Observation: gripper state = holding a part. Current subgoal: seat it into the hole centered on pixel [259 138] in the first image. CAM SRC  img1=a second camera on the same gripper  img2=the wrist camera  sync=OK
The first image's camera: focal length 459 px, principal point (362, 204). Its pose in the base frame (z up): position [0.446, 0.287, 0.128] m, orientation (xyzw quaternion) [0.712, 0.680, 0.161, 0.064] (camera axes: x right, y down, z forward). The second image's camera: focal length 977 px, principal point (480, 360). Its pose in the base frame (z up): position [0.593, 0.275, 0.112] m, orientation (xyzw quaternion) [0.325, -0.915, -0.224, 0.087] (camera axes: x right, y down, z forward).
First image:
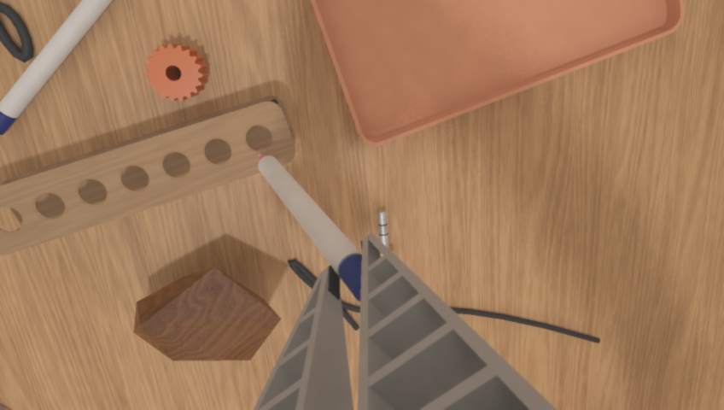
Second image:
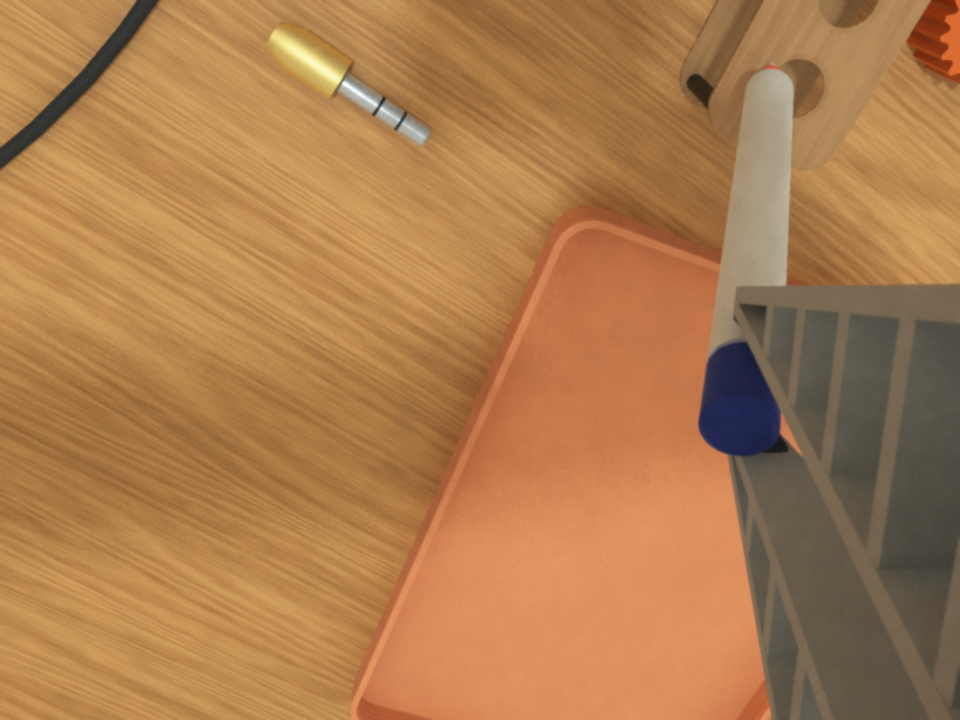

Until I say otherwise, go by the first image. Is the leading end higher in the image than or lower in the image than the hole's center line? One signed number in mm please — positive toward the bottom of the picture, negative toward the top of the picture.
+9.6

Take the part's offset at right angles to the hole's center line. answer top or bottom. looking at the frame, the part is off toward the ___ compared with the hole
bottom

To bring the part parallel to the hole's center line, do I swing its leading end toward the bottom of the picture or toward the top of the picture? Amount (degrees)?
6° down

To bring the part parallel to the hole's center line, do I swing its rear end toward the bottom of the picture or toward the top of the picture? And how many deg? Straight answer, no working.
6° up

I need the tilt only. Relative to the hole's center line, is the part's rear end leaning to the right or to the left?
Right

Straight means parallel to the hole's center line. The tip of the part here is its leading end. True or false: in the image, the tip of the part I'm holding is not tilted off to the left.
False

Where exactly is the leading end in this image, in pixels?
(259, 155)

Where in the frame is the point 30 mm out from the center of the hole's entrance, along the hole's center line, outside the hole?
(255, 148)

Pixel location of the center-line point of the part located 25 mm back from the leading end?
(271, 169)

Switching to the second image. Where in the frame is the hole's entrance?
(795, 89)

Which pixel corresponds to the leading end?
(771, 64)

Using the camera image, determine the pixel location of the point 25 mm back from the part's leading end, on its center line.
(768, 101)

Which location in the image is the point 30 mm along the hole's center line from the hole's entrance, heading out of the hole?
(834, 118)

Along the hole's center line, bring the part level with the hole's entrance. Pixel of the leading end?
(771, 64)

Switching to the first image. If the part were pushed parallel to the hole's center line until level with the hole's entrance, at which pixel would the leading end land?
(259, 155)
